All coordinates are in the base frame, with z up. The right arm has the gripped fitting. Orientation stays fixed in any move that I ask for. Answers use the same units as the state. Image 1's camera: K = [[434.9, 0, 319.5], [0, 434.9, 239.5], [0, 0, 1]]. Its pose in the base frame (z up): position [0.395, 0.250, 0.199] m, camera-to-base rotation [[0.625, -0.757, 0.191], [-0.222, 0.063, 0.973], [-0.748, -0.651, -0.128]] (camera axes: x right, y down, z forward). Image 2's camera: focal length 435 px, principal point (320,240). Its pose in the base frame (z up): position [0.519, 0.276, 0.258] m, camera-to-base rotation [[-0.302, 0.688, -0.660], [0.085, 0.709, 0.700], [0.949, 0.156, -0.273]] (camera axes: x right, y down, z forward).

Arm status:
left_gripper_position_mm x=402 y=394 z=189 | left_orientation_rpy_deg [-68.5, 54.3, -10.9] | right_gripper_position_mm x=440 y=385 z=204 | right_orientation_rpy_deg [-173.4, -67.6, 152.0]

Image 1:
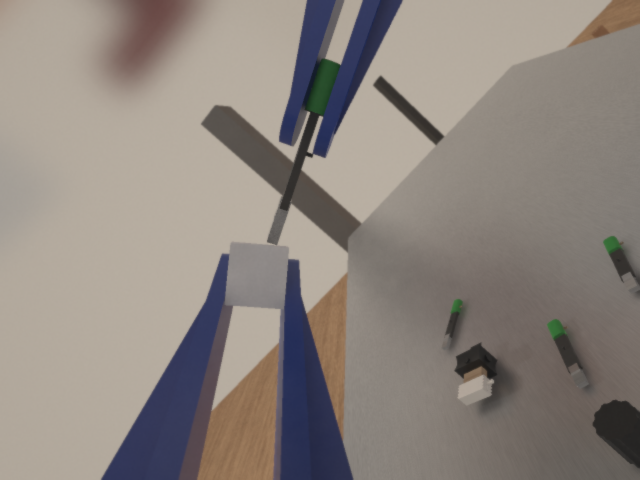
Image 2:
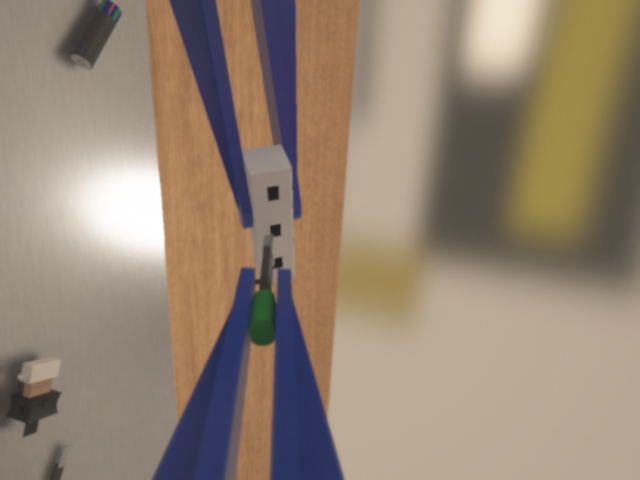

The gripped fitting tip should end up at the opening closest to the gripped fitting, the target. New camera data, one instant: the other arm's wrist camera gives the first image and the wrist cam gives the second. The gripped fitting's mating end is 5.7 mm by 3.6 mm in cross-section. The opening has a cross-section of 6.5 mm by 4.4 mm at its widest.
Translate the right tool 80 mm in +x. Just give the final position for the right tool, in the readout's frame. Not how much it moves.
x=520 y=385 z=204
